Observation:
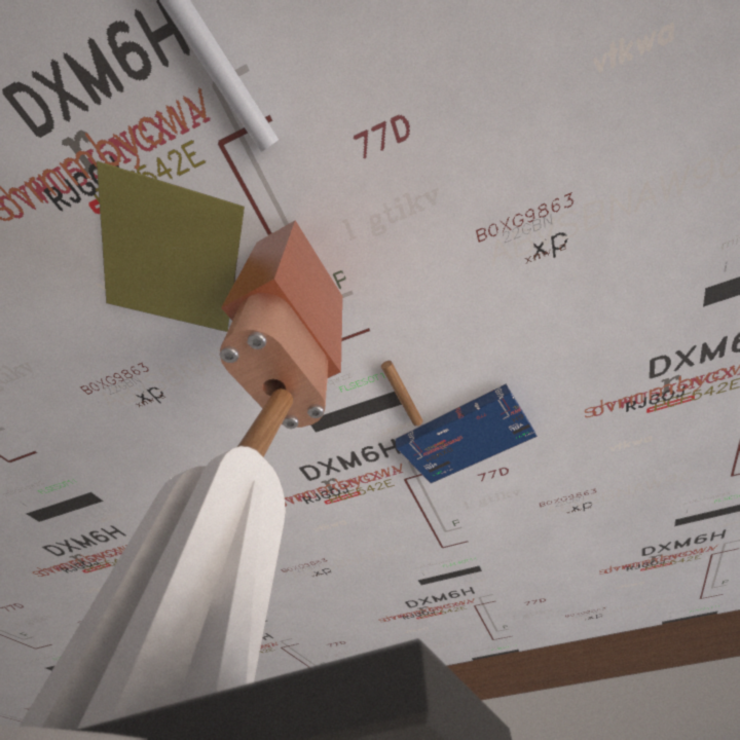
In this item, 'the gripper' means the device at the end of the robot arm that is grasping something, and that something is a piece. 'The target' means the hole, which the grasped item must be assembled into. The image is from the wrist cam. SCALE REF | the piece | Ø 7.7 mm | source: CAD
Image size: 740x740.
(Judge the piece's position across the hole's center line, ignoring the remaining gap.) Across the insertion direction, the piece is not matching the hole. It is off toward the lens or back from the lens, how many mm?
Back from the lens, 3 mm.
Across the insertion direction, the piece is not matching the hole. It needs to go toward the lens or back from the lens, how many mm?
Toward the lens, 3 mm.
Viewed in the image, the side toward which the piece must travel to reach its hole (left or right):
Left
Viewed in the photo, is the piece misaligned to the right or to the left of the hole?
Right
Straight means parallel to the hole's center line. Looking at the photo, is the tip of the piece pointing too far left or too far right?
It's pointing too far right.
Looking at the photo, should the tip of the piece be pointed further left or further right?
It should be pointed further left.
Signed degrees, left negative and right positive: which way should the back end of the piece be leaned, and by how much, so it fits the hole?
+10°
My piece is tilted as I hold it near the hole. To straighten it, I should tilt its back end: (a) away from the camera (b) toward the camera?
a
